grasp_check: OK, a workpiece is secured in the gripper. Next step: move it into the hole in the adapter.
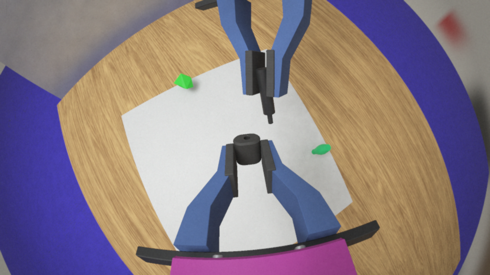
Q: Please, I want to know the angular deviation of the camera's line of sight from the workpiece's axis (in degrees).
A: 62°
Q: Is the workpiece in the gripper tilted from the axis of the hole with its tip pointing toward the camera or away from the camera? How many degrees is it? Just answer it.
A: Toward, 3°
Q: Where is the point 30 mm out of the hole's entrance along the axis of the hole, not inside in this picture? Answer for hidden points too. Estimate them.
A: x=242, y=99
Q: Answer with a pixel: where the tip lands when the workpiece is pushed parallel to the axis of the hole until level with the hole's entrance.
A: x=270, y=124
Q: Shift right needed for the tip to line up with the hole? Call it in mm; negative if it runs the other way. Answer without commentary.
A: -18.7
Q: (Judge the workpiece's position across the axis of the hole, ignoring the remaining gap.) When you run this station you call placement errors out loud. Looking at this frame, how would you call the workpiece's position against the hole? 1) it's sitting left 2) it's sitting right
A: 2
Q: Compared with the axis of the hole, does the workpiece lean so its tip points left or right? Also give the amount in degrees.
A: Right, 5°
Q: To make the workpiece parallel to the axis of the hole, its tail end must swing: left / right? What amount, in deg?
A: Right, 5°
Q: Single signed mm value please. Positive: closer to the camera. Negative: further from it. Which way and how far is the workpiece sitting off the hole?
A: -15.4
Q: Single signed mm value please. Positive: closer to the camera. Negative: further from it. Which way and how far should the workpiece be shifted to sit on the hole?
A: 15.4
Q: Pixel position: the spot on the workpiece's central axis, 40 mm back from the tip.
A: x=262, y=73
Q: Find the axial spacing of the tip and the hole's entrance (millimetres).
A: 1.7 mm
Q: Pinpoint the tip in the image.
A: x=270, y=123
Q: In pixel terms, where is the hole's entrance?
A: x=246, y=137
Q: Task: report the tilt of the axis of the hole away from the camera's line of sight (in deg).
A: 55°
